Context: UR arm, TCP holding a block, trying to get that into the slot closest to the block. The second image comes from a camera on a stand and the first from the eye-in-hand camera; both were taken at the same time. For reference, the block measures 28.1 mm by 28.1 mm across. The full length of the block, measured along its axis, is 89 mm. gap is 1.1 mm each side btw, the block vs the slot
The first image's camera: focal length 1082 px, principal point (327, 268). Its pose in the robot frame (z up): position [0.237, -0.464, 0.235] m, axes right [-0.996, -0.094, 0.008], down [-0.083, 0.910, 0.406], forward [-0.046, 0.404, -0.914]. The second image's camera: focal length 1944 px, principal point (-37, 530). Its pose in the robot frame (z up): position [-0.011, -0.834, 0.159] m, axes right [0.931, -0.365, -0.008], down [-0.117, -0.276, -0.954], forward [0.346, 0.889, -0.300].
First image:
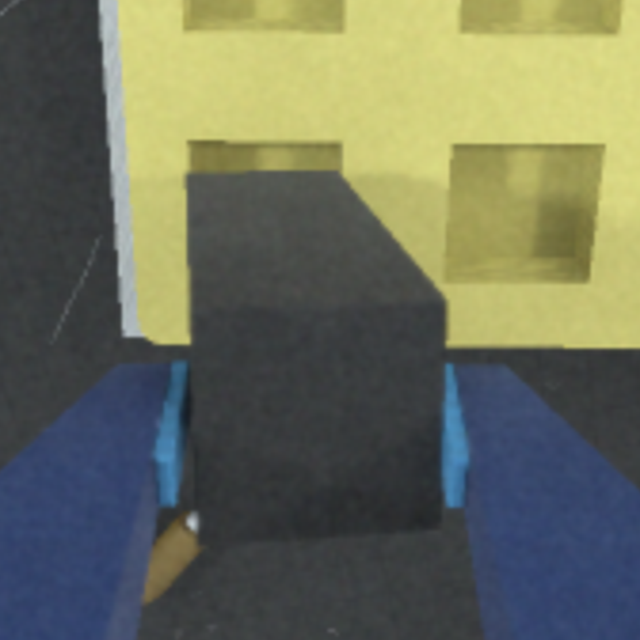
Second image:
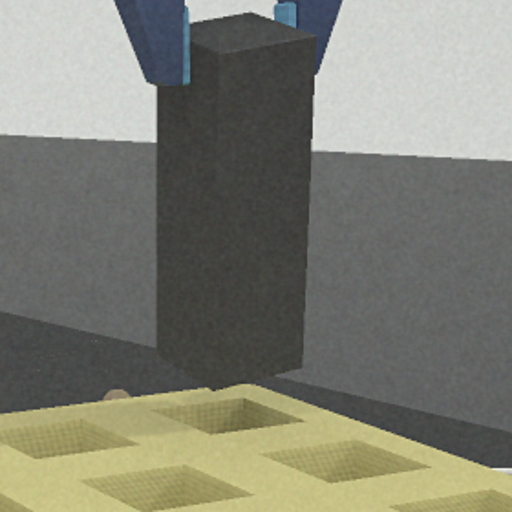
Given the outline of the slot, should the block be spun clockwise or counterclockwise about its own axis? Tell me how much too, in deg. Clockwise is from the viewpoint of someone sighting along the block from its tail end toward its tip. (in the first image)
0°
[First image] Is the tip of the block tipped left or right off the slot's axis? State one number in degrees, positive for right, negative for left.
-6
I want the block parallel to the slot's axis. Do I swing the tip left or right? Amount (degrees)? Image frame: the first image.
6° right
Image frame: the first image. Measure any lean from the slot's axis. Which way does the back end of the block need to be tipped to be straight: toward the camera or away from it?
The back end needs to be tipped away from the camera.
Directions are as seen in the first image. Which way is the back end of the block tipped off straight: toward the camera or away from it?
The back end is tipped toward the camera.
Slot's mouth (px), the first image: (265, 213)
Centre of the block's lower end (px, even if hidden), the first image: (262, 243)
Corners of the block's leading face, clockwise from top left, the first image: (187, 174), (334, 171), (333, 309), (192, 314)
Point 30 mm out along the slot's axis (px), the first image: (258, 274)
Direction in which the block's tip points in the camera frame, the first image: [-0.13, -0.25, 0.96]
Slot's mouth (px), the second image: (227, 415)
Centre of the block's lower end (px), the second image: (228, 362)
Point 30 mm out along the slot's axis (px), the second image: (231, 305)
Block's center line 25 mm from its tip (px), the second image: (230, 274)
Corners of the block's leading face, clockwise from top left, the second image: (158, 355), (242, 334), (300, 368), (213, 391)
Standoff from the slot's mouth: 1.5 cm
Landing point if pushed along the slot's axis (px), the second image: (226, 415)
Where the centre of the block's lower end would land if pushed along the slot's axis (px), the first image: (265, 216)
